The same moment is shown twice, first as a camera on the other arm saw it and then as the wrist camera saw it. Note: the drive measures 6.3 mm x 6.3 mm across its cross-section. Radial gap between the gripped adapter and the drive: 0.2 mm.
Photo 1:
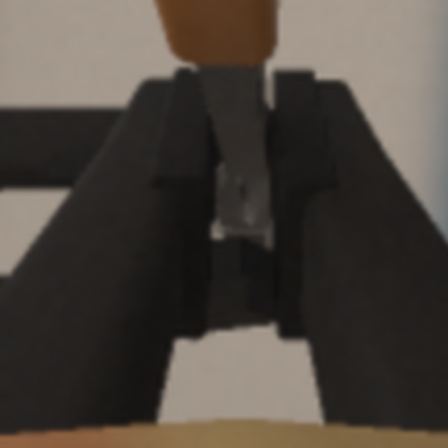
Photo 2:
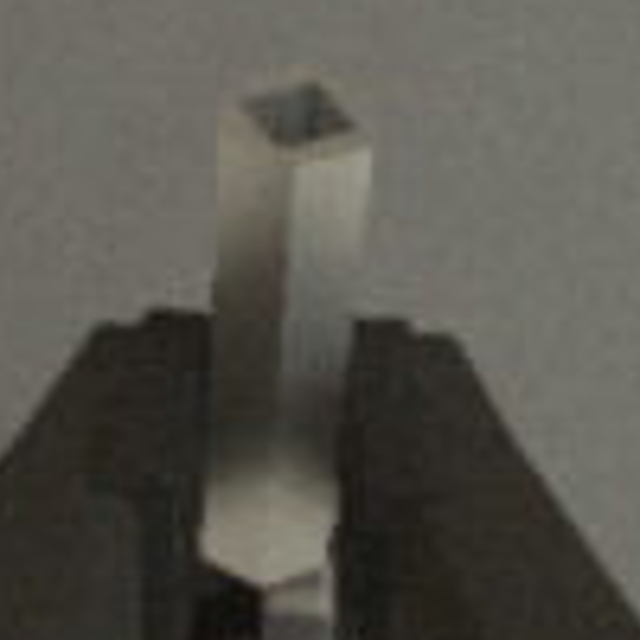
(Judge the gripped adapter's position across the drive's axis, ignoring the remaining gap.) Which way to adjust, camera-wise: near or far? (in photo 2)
Far.

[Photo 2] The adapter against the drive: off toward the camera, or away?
toward the camera

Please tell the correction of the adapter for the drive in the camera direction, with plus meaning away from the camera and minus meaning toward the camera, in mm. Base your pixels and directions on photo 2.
+0.9 mm

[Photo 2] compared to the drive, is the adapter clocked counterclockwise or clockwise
counterclockwise

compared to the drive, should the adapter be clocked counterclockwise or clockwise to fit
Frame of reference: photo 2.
clockwise

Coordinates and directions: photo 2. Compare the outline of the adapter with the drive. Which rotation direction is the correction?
Clockwise

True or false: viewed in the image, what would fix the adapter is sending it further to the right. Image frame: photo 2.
True

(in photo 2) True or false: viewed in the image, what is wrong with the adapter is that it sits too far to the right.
False
